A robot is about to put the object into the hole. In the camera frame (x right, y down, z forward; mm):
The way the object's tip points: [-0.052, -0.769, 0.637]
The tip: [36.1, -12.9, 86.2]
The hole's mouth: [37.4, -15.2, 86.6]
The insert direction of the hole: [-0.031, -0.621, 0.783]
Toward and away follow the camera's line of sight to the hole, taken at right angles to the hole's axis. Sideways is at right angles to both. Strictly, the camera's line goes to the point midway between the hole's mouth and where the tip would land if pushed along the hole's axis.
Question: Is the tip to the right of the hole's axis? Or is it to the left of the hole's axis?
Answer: Left

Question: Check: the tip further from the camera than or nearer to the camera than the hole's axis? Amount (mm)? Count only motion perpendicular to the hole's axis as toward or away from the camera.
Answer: Further, 0.3 mm

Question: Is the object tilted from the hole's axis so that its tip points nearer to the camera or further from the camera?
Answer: Nearer

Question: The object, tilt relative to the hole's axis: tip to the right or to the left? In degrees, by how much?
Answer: Right, 7°
